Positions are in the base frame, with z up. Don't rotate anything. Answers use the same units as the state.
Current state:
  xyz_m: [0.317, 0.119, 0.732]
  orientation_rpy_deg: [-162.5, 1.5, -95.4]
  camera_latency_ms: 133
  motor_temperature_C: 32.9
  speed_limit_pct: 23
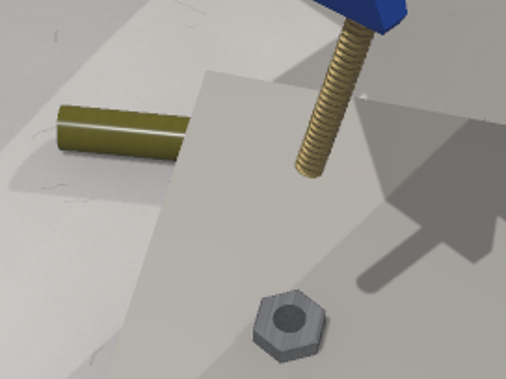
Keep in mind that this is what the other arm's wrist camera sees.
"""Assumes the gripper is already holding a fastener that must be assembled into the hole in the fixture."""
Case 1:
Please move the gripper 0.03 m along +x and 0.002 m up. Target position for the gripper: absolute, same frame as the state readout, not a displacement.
[0.347, 0.119, 0.734]
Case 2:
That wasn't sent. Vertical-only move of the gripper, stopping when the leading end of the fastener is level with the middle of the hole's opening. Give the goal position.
[0.317, 0.119, 0.697]
